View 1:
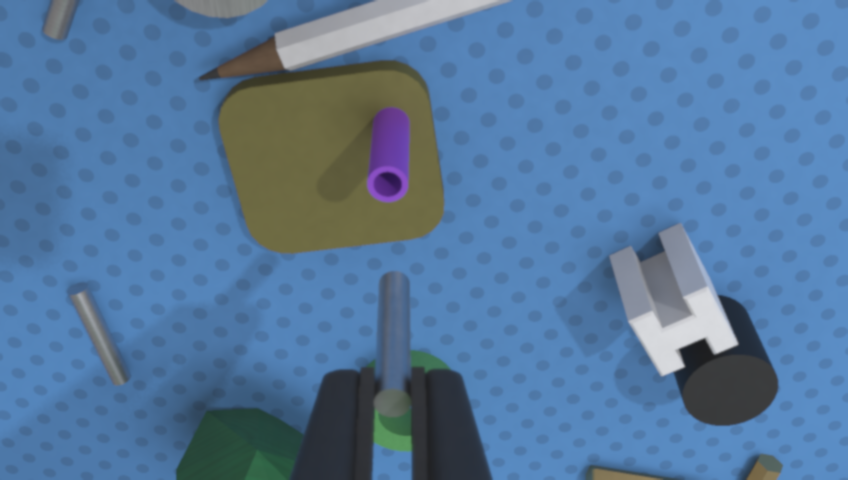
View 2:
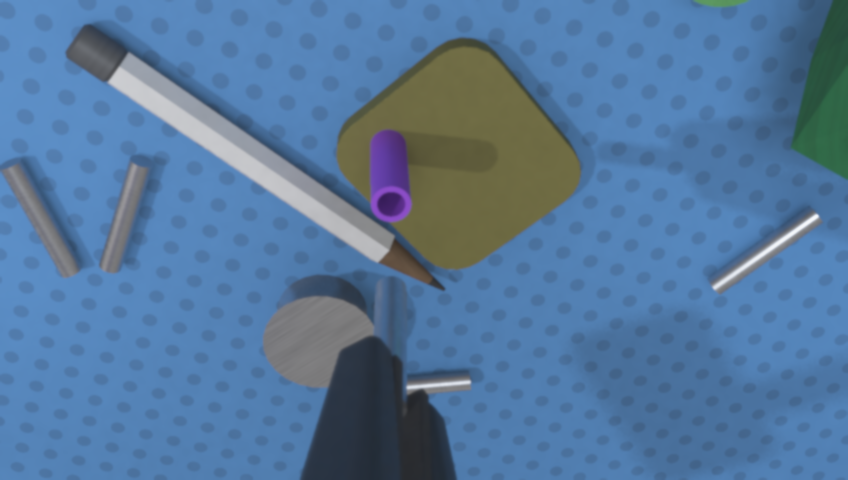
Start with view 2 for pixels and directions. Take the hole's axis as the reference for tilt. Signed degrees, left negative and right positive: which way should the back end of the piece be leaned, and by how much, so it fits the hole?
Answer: +2°
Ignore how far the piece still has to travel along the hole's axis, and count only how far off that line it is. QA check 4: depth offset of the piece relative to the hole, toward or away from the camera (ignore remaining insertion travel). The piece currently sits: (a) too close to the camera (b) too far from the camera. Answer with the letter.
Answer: a
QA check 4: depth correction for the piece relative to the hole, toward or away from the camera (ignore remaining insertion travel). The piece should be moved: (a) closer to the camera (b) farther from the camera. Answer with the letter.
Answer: b
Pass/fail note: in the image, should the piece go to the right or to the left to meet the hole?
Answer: To the right
